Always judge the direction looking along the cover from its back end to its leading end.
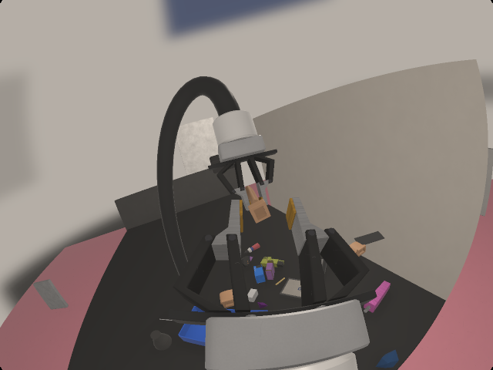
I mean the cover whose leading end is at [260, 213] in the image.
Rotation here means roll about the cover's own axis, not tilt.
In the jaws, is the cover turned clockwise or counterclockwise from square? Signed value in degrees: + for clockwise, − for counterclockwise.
13

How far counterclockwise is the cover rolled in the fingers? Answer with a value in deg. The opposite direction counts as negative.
-13
